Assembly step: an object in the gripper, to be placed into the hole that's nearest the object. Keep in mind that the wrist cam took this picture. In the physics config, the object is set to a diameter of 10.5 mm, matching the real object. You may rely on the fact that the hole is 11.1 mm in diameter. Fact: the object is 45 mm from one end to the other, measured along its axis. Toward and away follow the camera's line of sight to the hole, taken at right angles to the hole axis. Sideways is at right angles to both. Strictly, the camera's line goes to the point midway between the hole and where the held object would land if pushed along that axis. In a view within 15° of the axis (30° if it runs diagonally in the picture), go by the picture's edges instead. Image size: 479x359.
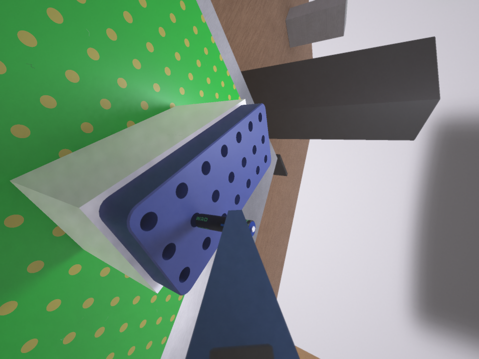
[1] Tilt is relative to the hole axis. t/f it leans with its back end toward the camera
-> true
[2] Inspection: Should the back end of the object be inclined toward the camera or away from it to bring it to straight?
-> The back end should be inclined 6° away from the camera.
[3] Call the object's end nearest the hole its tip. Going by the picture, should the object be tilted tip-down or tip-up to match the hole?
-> tip-up
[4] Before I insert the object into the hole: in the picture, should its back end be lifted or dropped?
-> Dropped
